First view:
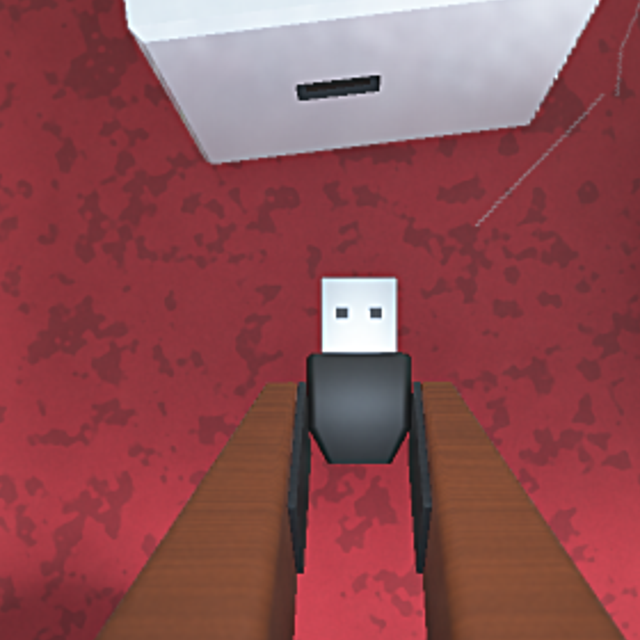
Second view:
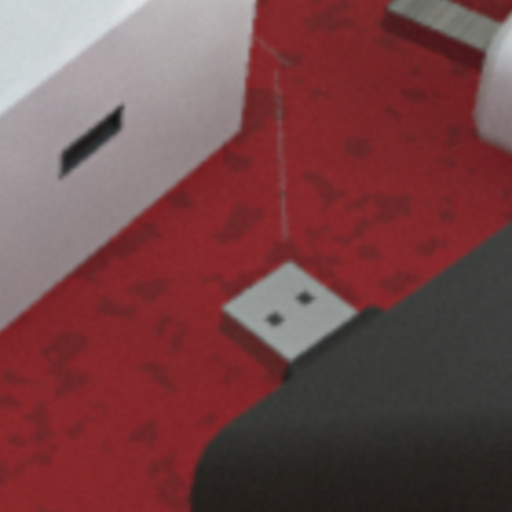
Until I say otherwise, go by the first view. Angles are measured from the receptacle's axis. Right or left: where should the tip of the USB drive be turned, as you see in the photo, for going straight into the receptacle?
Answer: left

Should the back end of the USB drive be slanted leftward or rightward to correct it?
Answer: It should be slanted rightward.

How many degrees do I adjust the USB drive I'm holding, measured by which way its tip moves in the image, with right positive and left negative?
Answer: -7°

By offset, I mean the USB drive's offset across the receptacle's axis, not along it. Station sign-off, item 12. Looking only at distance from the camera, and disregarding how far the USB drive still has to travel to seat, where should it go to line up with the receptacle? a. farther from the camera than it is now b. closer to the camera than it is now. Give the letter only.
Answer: b

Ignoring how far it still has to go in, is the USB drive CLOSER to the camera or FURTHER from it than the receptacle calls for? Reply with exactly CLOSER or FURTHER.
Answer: FURTHER

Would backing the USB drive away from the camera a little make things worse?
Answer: Yes
